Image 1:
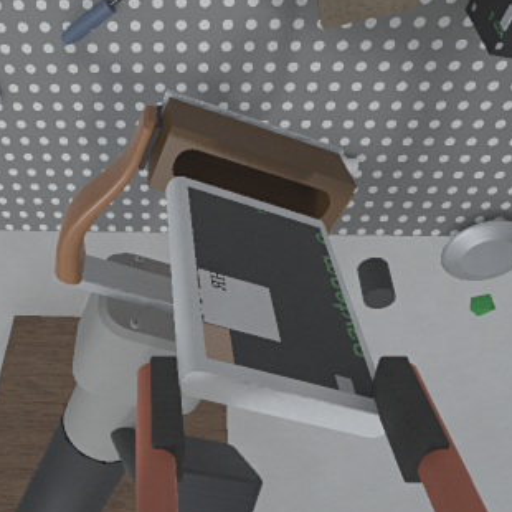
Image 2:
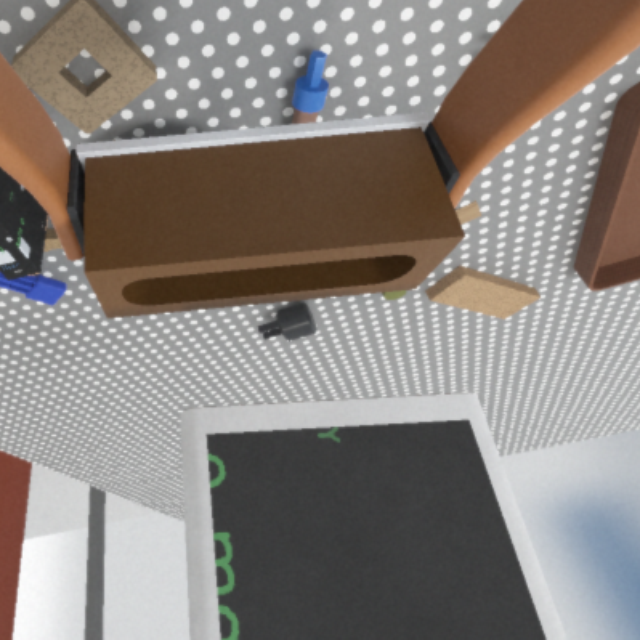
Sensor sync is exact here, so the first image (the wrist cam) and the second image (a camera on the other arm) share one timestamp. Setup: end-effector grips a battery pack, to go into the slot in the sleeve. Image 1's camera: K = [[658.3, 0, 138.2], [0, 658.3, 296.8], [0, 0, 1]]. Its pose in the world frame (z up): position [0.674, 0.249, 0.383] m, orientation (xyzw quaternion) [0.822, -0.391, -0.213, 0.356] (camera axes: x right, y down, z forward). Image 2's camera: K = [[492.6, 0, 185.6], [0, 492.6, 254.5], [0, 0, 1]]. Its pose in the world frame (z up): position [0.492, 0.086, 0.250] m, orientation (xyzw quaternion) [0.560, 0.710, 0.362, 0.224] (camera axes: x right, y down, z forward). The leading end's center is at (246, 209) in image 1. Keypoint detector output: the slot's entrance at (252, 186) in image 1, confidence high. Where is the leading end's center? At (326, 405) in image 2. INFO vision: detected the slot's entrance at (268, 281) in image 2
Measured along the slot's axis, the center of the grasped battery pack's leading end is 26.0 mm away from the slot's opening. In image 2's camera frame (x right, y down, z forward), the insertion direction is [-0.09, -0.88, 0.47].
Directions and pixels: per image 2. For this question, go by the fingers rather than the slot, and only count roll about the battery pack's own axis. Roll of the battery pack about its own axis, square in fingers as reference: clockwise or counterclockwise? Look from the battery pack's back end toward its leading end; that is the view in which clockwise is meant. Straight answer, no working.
clockwise
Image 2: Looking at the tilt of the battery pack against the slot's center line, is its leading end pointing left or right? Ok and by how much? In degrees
right, 0.9 deg
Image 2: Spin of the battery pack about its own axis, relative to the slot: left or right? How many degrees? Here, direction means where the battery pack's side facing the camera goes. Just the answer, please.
right, 1.4 deg
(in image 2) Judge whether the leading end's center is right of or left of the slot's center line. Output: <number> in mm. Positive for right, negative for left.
6.6
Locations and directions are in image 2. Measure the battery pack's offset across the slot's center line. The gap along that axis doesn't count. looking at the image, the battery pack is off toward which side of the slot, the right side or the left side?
the right side
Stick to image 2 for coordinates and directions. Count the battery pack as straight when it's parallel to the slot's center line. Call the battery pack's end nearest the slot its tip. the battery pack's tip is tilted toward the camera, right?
no
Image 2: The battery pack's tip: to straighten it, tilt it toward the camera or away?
Toward, by 5.1°.
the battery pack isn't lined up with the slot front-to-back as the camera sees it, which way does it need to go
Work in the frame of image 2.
forward, toward the camera
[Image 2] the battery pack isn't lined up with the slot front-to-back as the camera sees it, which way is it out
back, away from the camera
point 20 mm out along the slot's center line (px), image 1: (260, 214)
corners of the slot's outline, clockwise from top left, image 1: (181, 144), (336, 194), (318, 225), (167, 179)
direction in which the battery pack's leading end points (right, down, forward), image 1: [-0.01, -0.68, 0.73]
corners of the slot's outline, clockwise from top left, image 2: (117, 281), (425, 252), (400, 281), (127, 307)
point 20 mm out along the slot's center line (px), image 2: (285, 375)
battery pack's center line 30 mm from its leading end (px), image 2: (364, 592)
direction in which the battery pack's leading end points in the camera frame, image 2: [-0.05, -0.84, 0.54]
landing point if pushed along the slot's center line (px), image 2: (300, 284)
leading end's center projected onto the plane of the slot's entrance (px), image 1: (237, 173)
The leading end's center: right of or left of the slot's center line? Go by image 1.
left
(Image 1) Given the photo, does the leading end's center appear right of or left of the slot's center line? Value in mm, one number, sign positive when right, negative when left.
-3.9
